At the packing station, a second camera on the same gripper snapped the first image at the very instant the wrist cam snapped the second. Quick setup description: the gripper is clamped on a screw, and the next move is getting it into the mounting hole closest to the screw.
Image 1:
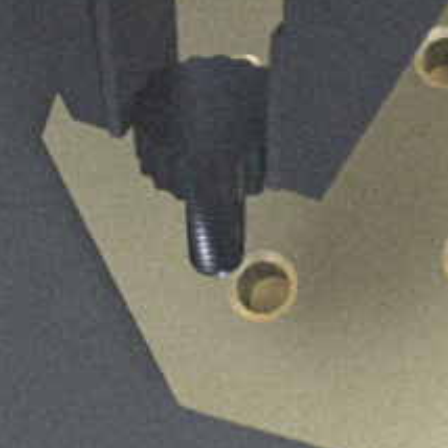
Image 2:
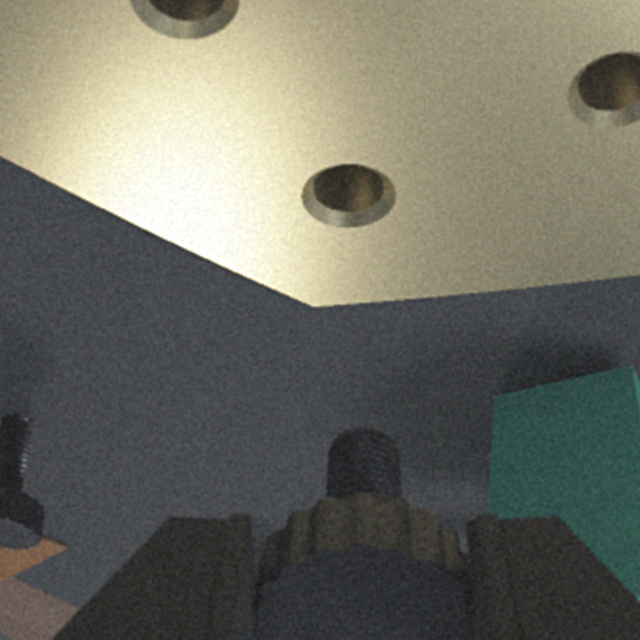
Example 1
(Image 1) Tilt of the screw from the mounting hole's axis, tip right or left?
left
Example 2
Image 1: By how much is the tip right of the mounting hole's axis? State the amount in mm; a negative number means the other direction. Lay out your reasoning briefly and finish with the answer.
Tip at x=216, y=256, mounting hole at x=261, y=285
Gap along the axis ≈ 35.7 mm
Pushed straight in, it lands at x=260, y=304
Its miss has a component of 0.9 px left
Scale that way ≈ 5.83 px/mm
Offset = 0.9 / 5.83 = 0.2 mm
Answer: -0.2
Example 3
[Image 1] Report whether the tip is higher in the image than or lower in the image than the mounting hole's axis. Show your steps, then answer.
Tip at x=216, y=256, mounting hole at x=261, y=285
Gap along the axis ≈ 35.7 mm
Pushed straight in, it lands at x=260, y=304
Its miss has a component of 18.5 px down in the image
Scale that way ≈ 5.78 px/mm
Offset = 18.5 / 5.78 = 3.2 mm
Answer: lower
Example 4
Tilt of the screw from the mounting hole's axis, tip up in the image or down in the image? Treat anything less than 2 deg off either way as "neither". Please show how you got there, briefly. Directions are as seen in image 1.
Tip at x=216, y=256
20 mm back along its center line: x=214, y=151
If it were straight, that would be at x=181, y=218
The difference has a component of 71.9 px up in the image
At about 7.88 px/mm, that's 71.9 / 7.88 = 9.1 mm
Its tail end leans asin(9.1 / 20) = 27° that way, so its tip points down in the image
Answer: down
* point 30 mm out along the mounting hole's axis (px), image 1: x=226, y=243
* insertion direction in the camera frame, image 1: [0.15, 0.08, 0.99]
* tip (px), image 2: x=363, y=454
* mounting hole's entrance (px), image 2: x=348, y=197
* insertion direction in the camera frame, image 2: [-0.03, -0.65, 0.76]
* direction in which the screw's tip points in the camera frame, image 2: [0.00, -0.21, 0.98]
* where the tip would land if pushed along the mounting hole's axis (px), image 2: x=357, y=212
